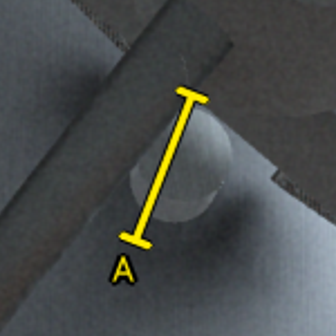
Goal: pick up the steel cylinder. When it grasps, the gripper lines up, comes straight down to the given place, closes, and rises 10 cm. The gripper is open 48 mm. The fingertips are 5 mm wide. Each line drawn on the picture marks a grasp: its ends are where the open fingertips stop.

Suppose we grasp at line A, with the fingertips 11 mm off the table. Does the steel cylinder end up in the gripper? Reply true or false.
true
